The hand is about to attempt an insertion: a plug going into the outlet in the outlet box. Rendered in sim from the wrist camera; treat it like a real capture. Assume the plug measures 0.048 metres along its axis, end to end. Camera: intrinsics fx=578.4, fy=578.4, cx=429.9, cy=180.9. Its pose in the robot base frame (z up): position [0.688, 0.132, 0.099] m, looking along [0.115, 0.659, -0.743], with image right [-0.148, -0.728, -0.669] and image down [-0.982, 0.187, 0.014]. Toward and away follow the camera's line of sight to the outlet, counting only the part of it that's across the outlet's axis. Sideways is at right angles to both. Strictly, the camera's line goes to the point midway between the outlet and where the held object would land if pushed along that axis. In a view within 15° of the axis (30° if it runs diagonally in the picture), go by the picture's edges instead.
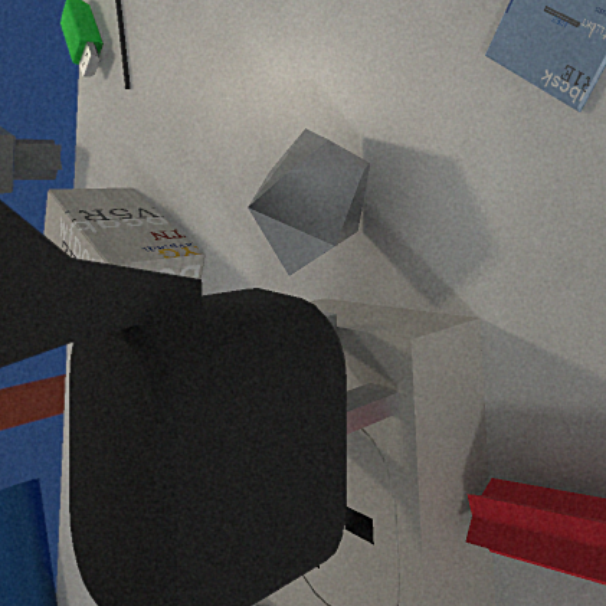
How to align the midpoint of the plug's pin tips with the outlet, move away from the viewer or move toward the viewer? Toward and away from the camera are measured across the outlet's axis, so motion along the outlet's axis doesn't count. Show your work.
Leading end at [361, 387], outlet at [335, 512]
Gap along the axis ≈ 0.4 mm
Pushed straight in, it lands at [362, 387]
Its miss has a component of 66.5 px toward the viewer
Scale that way ≈ 2.83 px/mm
Offset = 66.5 / 2.83 = 23.5 mm
Final answer: away
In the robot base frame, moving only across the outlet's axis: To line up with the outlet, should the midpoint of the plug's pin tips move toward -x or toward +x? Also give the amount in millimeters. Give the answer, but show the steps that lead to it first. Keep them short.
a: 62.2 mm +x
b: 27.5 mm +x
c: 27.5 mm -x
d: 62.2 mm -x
Move toward the bottom of the picture ≈ 20.5 mm, along [-0.93, -0.36, 0.00]
Move away from the viewer ≈ 23.5 mm, along [-0.36, 0.93, 0.00]
x: 20.5 × -0.93 + 23.5 × -0.36 = -27.5 mm
Final answer: c
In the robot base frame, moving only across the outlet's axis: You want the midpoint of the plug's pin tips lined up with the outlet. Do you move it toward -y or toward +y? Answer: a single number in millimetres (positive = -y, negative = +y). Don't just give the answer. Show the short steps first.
Move toward the bottom of the picture ≈ 20.5 mm, along [-0.93, -0.36, 0.00]
Move away from the viewer ≈ 23.5 mm, along [-0.36, 0.93, 0.00]
y: 20.5 × -0.36 + 23.5 × 0.93 = 14.5 mm
Final answer: -14.5
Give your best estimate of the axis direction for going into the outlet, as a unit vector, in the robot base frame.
[0.00, 0.00, -1.00]
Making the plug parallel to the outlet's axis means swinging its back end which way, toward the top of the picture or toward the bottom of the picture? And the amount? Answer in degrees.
1° down
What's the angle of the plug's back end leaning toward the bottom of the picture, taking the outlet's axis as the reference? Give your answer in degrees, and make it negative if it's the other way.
-1
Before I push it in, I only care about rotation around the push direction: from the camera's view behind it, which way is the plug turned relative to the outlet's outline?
Clockwise
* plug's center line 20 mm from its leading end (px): [277, 416]
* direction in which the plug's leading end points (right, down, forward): [0.67, 0.00, 0.74]
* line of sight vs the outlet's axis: 57°
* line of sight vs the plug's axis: 52°
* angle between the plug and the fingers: 15°
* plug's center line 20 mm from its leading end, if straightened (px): [277, 418]
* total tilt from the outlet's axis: 1°
